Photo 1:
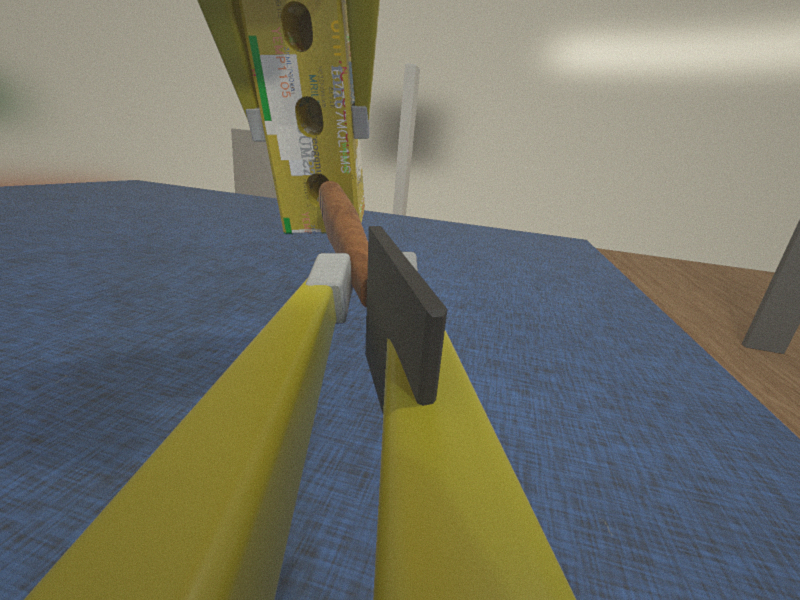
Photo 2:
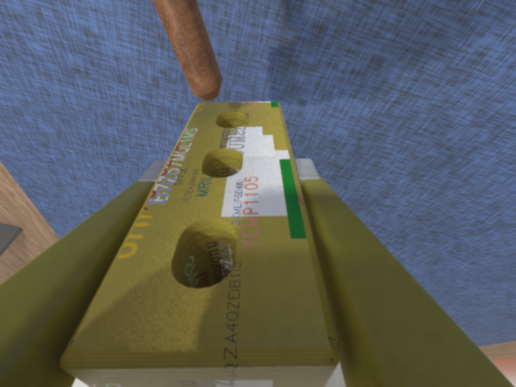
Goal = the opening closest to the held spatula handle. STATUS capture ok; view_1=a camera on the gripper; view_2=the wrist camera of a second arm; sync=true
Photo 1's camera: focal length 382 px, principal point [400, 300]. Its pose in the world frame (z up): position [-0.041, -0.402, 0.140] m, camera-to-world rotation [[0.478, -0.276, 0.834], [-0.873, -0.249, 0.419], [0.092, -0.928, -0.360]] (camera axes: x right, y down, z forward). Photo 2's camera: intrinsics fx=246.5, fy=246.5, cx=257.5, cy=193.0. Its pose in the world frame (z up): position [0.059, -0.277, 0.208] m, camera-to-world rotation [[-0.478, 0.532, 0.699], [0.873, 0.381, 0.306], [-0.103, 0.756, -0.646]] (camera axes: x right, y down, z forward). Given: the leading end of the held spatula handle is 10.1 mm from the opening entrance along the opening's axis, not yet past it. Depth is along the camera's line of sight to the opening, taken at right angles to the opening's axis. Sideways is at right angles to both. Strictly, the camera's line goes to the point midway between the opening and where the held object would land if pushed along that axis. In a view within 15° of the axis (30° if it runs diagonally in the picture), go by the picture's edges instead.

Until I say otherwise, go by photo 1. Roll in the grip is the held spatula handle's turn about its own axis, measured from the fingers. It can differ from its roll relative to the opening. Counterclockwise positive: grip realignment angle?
+5°
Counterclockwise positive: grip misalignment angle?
-5°
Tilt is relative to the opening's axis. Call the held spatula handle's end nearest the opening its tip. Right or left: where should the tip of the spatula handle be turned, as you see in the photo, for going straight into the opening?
right
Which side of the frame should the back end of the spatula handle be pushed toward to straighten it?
Left
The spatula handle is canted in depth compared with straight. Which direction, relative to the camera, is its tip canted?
Away from the camera
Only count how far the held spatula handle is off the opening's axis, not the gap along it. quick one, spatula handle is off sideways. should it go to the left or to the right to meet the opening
to the left
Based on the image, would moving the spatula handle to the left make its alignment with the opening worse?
No
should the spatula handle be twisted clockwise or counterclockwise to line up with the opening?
counterclockwise
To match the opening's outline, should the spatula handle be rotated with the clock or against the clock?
against
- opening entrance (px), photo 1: [319, 190]
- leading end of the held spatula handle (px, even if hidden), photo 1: [330, 196]
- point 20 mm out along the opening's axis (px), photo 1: [312, 202]
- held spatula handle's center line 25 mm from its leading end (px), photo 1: [334, 206]
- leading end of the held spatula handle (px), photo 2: [211, 95]
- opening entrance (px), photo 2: [231, 119]
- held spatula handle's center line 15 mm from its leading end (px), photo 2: [196, 55]
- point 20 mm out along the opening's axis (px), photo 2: [227, 68]
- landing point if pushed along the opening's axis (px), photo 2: [214, 119]
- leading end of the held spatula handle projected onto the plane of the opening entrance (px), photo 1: [332, 190]
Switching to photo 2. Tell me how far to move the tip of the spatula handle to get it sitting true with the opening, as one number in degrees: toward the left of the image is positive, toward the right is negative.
14°
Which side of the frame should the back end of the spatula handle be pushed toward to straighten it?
Right
